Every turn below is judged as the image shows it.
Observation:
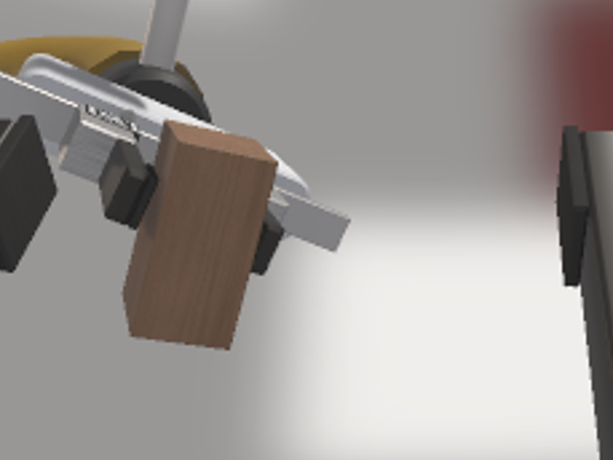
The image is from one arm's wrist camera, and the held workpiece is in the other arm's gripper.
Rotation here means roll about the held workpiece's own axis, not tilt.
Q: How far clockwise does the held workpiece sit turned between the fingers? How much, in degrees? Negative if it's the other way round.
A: -11
